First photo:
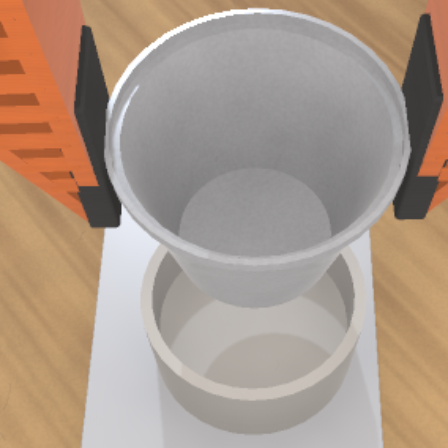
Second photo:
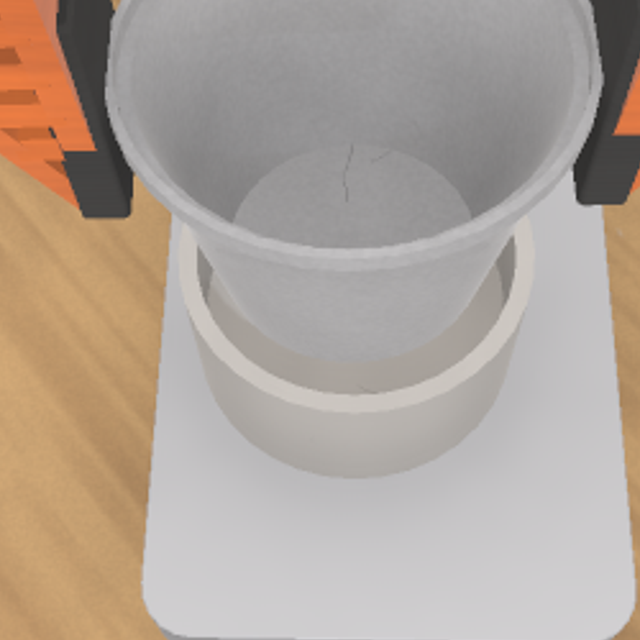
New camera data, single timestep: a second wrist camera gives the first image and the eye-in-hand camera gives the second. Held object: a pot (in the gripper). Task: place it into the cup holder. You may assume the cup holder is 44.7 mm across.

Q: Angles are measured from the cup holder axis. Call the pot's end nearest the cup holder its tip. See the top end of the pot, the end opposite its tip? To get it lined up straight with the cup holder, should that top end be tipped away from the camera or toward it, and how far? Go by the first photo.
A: Away from the camera, 2.8 degrees.

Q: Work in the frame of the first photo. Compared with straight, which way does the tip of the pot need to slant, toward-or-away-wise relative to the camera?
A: Toward the camera

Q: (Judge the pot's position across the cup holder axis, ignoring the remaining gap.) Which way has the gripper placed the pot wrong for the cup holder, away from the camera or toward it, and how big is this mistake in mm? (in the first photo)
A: Away from the camera, 7.3 mm.
